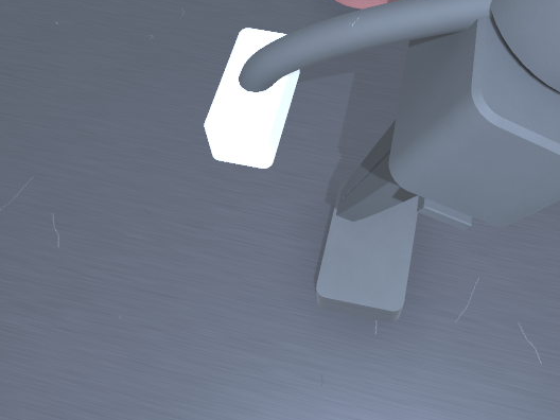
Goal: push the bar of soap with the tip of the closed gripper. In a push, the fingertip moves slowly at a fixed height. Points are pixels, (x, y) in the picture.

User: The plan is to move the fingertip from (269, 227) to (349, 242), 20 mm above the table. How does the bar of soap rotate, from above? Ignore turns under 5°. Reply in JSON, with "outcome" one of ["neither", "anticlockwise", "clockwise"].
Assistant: {"outcome": "neither"}
